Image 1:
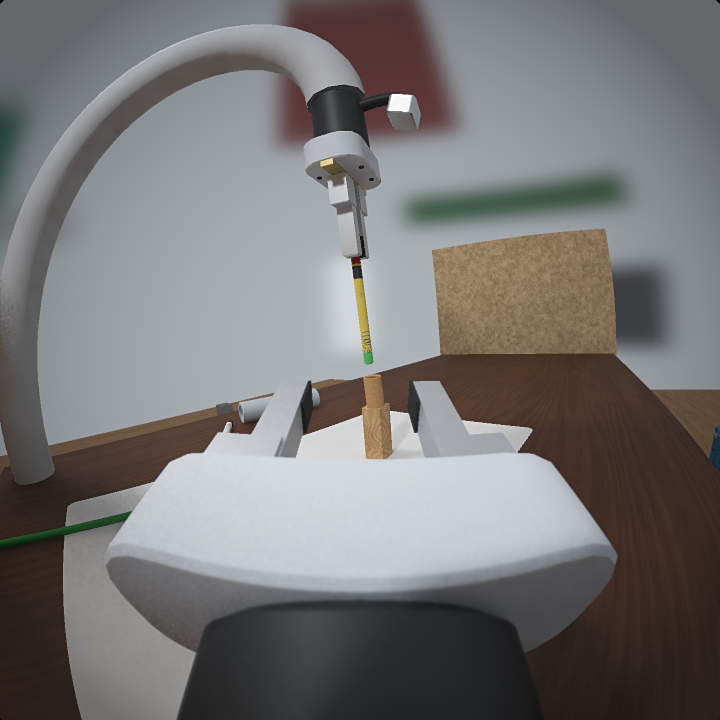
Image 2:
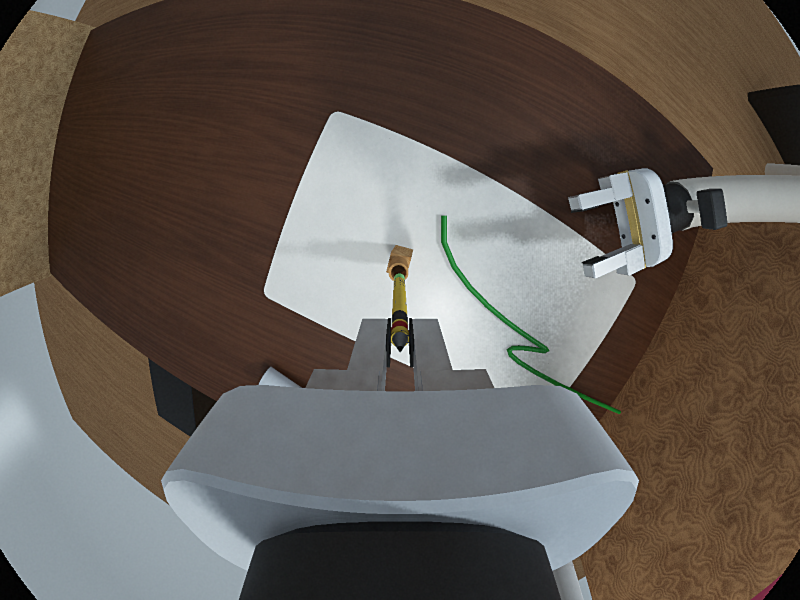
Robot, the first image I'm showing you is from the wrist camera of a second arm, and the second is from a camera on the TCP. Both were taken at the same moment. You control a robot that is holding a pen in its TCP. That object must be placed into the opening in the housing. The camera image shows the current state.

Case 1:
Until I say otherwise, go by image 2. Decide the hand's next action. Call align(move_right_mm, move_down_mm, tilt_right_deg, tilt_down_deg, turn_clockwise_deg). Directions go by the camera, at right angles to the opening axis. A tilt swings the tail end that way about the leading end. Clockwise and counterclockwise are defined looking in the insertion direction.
align(-0.7, -1.4, 0, 0, 0)
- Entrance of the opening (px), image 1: (372, 376)
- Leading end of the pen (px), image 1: (368, 363)
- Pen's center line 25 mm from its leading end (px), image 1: (365, 337)
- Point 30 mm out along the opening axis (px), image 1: (368, 345)
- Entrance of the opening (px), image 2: (398, 272)
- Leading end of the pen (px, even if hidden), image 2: (399, 278)
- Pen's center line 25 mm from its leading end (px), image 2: (399, 287)
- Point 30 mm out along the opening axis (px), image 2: (398, 282)
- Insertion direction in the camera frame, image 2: [0.00, -0.33, 0.94]
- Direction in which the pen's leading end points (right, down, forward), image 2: [-0.01, -0.34, 0.94]
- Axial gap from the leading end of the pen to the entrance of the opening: 13.0 mm
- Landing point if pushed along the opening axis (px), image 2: (399, 274)
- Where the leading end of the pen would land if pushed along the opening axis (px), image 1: (370, 376)
